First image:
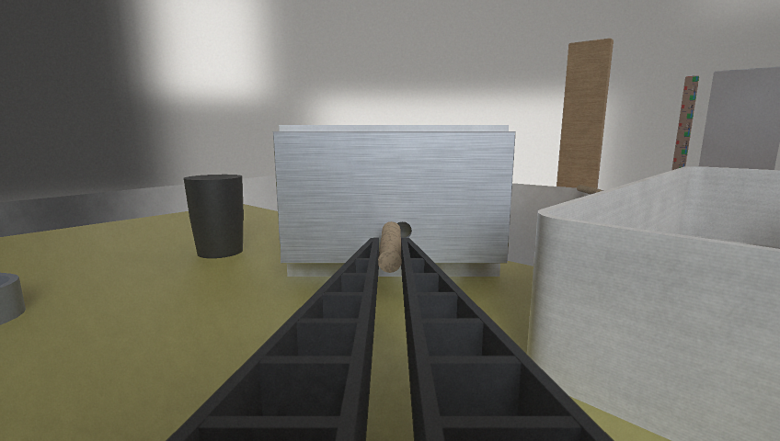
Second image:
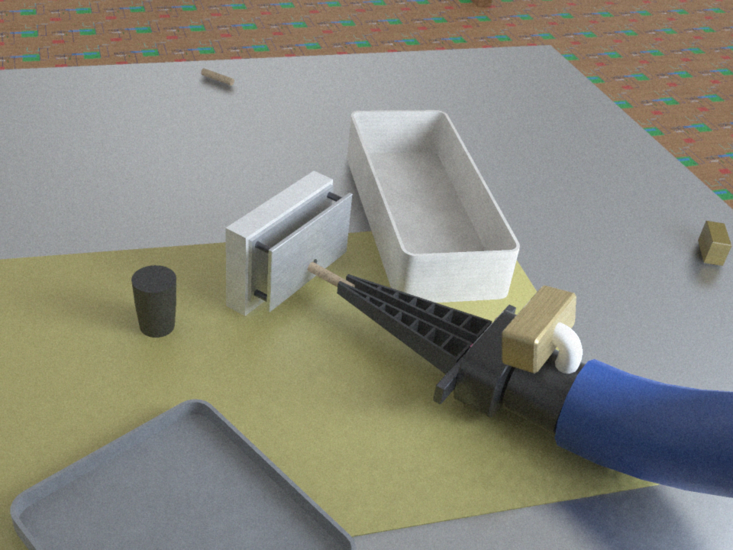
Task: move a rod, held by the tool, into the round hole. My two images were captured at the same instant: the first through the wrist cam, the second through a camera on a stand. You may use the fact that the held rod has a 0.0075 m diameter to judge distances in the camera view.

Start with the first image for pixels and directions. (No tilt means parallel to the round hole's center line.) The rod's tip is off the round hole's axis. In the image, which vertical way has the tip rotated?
Up
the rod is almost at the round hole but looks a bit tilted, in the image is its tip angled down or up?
its tip is angled up.
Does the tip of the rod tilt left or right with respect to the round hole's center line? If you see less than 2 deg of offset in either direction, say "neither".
neither
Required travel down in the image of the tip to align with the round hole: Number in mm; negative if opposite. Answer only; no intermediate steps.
0
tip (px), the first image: (391, 230)
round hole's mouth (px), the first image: (402, 230)
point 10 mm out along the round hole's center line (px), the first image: (403, 237)
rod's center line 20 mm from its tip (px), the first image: (390, 245)
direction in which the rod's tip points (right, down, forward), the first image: [0.02, -0.24, 0.97]
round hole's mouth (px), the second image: (313, 263)
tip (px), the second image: (310, 266)
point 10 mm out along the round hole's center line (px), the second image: (325, 269)
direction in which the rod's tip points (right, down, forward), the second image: [-0.81, -0.44, 0.38]
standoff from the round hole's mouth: 0 mm
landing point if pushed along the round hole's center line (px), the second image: (310, 266)
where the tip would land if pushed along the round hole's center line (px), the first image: (391, 230)
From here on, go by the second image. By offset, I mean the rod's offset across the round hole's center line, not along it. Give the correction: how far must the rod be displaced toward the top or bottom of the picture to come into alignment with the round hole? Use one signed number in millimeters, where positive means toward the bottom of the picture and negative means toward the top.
-3 mm
